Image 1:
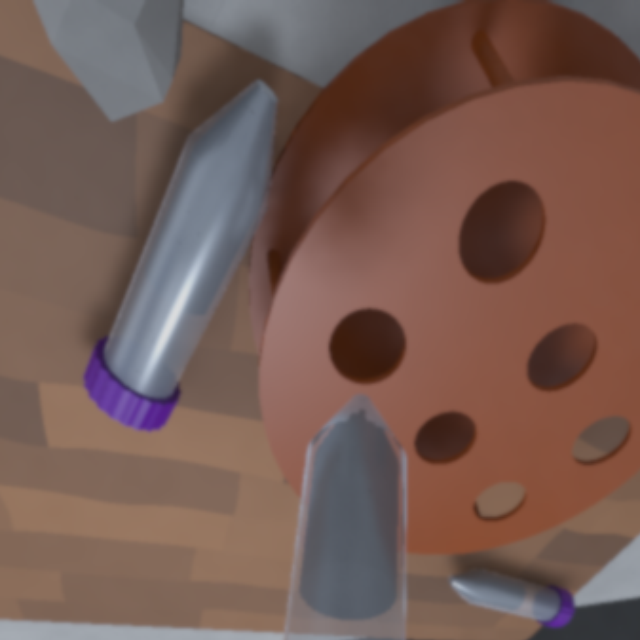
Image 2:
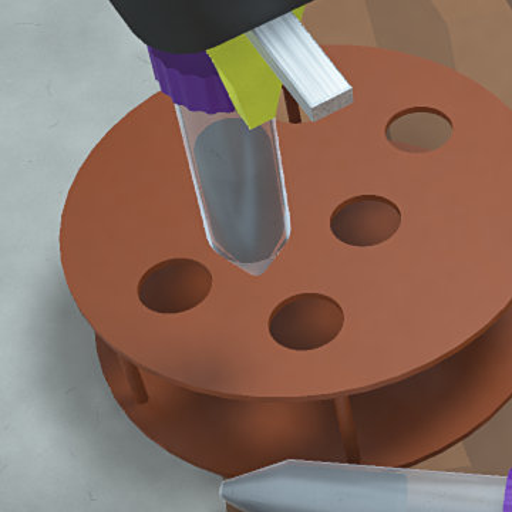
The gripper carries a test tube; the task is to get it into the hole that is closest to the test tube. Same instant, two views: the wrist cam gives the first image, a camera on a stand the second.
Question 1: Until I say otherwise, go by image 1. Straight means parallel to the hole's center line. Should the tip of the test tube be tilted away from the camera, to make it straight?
No
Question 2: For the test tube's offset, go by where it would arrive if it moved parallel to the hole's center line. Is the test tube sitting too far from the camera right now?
No
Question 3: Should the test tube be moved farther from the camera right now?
Yes
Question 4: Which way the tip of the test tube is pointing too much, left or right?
It points too much to the right.
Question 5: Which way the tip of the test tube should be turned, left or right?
It should be turned to the left.
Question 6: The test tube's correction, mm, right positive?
5.7 mm
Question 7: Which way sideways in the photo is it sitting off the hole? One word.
left
